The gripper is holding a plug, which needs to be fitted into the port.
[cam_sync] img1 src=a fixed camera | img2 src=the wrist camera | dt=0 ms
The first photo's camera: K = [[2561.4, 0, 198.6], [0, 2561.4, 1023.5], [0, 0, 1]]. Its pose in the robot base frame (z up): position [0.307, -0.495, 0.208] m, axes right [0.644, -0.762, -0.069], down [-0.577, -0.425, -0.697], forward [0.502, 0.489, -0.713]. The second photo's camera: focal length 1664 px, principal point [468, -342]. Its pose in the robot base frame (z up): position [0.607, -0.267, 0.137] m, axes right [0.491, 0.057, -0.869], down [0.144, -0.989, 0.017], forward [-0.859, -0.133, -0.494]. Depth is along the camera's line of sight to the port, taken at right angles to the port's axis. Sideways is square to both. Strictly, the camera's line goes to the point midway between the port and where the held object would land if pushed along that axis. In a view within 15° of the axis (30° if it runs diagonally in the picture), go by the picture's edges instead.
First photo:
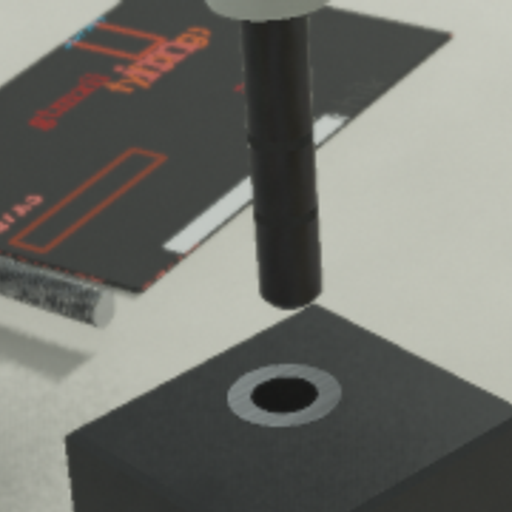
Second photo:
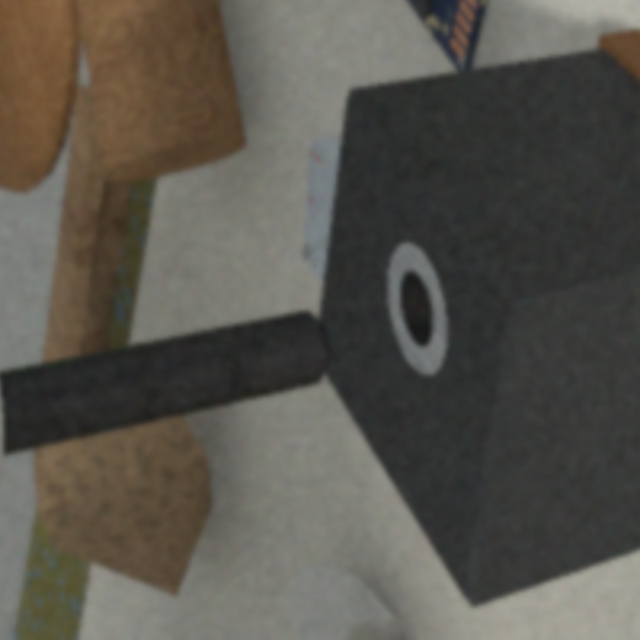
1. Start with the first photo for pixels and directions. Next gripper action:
Tilt the plug's tail end 3 deg closer to the camera, pivoting on its tip. Shift the plug 1.2 mm left and 0.5 mm closer to the camera. Then slide it straight in.
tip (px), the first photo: [291, 299]
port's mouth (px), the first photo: [284, 395]
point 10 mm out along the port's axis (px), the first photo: [279, 307]
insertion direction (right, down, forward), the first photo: [0.07, 0.70, 0.71]
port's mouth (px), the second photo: [416, 308]
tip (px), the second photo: [319, 345]
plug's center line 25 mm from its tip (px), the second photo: [43, 404]
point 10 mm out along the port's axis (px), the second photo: [318, 331]
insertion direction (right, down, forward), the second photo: [0.87, -0.02, 0.49]
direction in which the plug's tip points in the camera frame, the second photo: [0.85, 0.03, 0.53]
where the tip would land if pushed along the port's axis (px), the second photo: [422, 320]
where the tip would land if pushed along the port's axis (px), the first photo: [296, 391]
